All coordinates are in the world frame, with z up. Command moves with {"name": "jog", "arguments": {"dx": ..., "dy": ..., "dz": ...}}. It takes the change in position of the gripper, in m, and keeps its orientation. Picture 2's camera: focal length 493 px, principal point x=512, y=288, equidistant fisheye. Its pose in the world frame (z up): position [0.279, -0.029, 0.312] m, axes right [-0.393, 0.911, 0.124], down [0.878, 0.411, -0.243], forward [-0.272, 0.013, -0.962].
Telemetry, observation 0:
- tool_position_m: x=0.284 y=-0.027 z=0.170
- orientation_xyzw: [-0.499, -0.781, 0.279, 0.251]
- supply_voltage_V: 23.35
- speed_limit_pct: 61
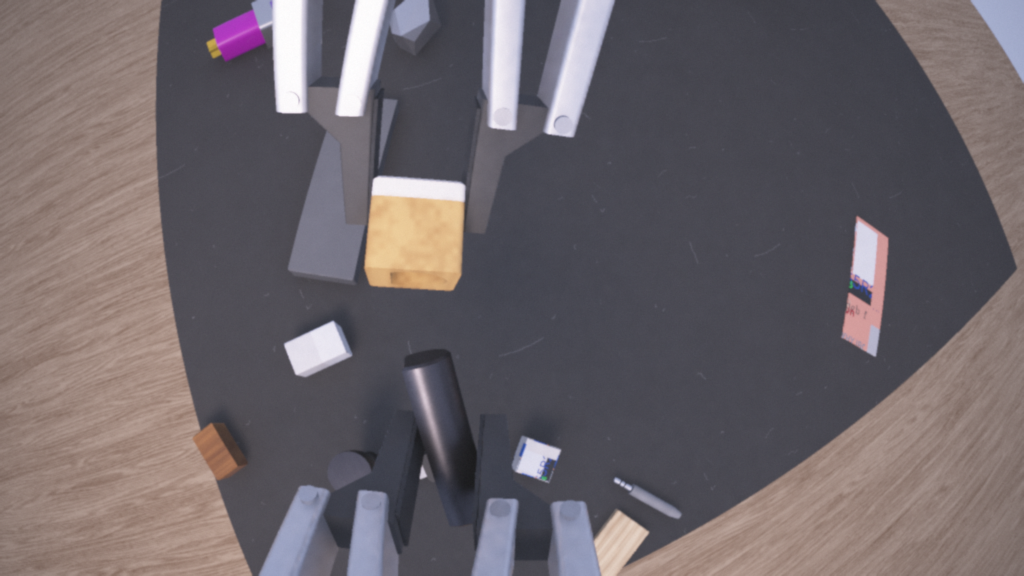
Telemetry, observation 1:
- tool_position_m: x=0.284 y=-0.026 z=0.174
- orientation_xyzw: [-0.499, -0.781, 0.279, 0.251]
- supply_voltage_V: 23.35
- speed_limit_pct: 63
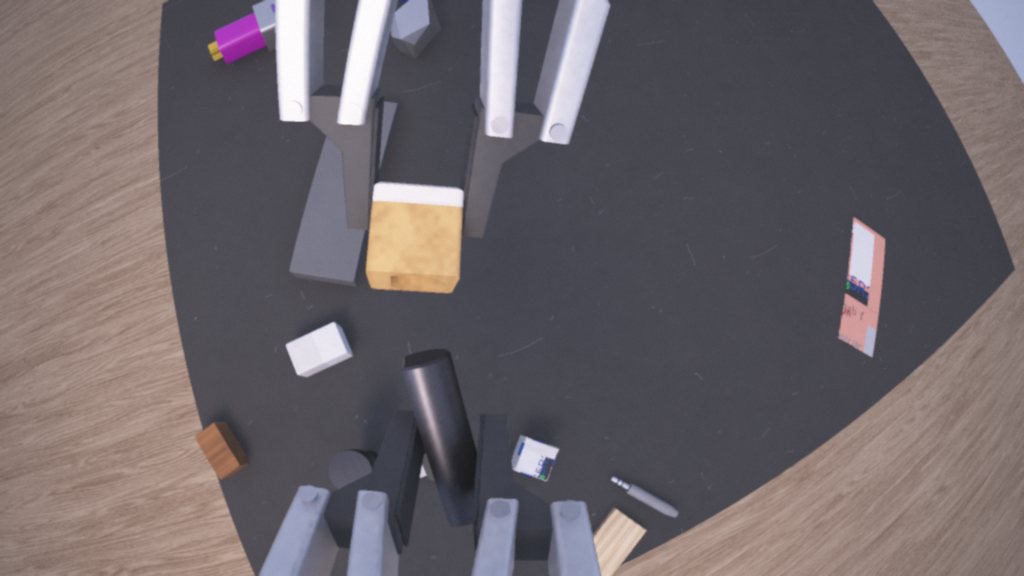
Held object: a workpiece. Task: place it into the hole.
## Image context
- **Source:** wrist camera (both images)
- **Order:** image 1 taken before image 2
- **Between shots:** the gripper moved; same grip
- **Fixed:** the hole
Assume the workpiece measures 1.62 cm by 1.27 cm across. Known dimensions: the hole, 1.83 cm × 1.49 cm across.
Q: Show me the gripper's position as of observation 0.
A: x=0.284 y=-0.027 z=0.170

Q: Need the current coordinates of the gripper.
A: x=0.284 y=-0.026 z=0.174
